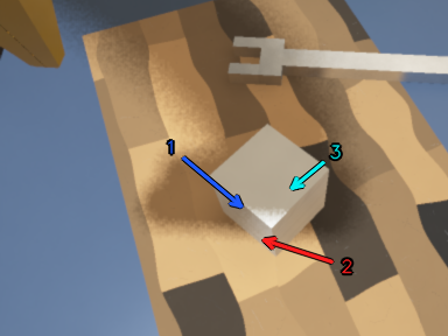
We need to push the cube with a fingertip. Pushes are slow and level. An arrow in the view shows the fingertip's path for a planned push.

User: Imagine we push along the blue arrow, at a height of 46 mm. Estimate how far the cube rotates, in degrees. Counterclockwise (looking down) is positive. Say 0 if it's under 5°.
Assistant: 36
